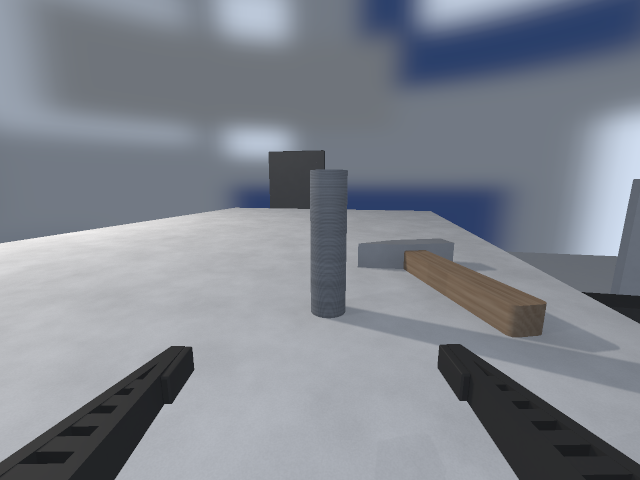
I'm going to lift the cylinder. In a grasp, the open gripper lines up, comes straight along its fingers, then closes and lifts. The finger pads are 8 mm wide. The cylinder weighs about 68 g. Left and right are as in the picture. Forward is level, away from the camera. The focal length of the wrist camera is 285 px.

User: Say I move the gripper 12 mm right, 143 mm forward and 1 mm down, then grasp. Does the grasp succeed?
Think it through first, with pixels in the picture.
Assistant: Open fingertips: (285, 254) and (381, 254)
Their height above the table: 48 mm
Way in: clear.
The fingers overlap it by 15 mm from their tips.
Width at the pads: 28 mm
Once gripped, the pads press on it head-on.
Weight: about 68 g
Center of mass: (328, 243)
The pads can hold that.
Answer: Yes

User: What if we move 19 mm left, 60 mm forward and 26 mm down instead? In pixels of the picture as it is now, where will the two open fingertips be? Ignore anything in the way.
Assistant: (210, 335) and (354, 333)

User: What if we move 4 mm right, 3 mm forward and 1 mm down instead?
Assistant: (211, 355) and (446, 353)

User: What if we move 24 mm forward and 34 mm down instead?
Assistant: (225, 397) and (408, 395)

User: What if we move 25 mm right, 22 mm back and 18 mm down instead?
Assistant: (262, 473) and (564, 469)

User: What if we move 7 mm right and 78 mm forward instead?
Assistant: (263, 278) and (396, 278)

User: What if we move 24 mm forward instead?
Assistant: (219, 323) and (413, 321)

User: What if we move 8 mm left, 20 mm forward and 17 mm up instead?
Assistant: (191, 286) and (397, 285)
